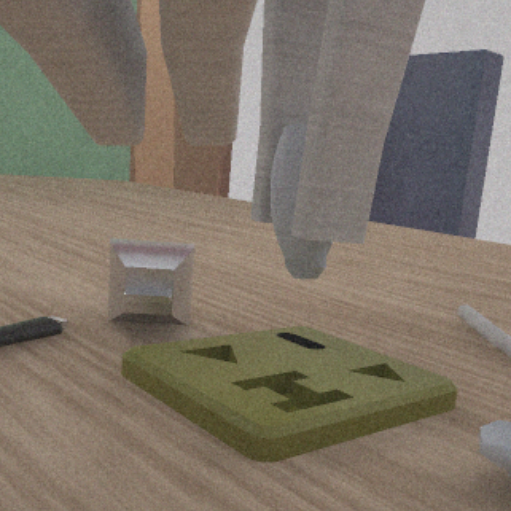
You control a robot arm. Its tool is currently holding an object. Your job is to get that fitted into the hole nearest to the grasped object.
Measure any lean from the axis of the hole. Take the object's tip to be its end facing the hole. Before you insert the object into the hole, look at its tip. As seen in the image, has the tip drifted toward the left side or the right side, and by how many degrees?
The right side, 6 degrees
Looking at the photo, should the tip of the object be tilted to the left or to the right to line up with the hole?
To the left.
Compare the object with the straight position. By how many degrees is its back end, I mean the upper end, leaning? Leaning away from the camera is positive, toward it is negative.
+7°
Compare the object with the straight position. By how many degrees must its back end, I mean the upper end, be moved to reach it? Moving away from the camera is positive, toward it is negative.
-7°
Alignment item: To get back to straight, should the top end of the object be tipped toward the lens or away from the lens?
The top end should be tipped 7° toward the lens.
